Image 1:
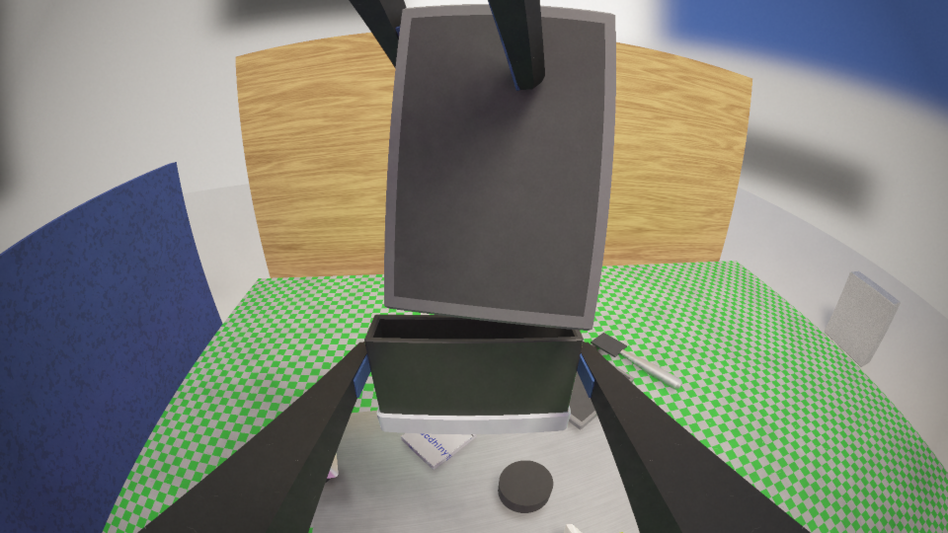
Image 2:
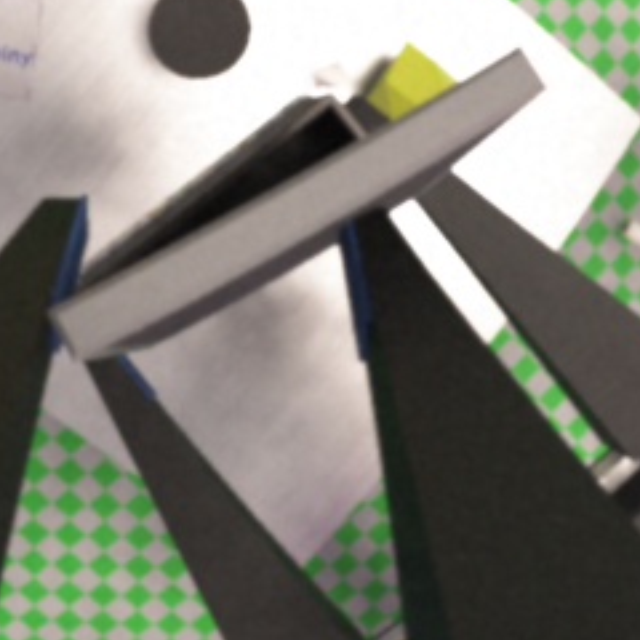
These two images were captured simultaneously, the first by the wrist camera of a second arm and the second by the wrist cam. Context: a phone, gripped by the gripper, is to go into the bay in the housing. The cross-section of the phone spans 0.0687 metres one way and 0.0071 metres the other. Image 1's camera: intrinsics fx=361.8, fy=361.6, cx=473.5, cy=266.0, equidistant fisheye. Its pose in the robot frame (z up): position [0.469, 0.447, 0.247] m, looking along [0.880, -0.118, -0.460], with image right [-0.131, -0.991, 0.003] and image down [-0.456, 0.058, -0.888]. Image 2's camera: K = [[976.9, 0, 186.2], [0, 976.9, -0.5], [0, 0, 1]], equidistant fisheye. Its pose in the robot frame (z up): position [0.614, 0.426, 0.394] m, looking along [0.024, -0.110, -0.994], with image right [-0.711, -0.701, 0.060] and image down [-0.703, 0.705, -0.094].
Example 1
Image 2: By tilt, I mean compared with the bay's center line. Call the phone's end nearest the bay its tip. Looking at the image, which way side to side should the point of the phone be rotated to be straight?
Left
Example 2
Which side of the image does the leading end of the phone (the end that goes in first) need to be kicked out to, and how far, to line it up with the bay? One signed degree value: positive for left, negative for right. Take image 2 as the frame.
5°
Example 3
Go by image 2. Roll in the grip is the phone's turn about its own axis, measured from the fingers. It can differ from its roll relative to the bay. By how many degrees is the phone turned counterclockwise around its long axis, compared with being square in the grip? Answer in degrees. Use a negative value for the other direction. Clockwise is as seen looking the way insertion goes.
+31
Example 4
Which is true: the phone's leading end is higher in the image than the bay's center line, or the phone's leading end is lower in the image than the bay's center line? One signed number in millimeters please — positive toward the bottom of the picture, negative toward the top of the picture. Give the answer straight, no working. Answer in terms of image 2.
+7.0
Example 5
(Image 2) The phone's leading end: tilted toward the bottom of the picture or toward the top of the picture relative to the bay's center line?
Down
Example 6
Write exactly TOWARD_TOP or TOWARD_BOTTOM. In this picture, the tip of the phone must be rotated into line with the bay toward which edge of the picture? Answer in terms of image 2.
TOWARD_TOP
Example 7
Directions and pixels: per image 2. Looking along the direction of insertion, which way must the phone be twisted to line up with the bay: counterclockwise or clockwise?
counterclockwise
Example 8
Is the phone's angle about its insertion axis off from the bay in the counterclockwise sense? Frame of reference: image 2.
No.
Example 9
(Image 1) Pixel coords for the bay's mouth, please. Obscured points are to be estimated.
[474, 327]
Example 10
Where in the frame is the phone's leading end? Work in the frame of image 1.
[486, 318]
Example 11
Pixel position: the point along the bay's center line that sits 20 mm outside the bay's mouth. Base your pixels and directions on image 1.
[474, 279]
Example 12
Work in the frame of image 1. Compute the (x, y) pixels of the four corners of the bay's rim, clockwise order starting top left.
[379, 317], [567, 316], [575, 335], [372, 336]
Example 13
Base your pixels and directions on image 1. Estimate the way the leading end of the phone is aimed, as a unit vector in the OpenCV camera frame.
[-0.07, 0.97, 0.21]
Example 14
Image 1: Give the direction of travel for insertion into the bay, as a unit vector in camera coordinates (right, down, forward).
[0.00, 0.91, 0.42]
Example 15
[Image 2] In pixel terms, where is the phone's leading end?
[276, 262]
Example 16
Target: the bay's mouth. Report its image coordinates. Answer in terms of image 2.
[225, 226]
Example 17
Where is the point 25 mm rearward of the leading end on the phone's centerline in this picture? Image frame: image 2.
[281, 253]
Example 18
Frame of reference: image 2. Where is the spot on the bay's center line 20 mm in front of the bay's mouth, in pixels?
[231, 235]
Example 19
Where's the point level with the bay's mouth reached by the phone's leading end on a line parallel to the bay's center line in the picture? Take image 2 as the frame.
[270, 255]
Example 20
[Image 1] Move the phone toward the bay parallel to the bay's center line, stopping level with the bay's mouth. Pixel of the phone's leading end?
[485, 347]
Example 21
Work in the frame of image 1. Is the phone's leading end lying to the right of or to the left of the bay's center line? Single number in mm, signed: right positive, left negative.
+4.3
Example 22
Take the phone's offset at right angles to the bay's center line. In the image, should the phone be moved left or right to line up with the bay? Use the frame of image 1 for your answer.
Left
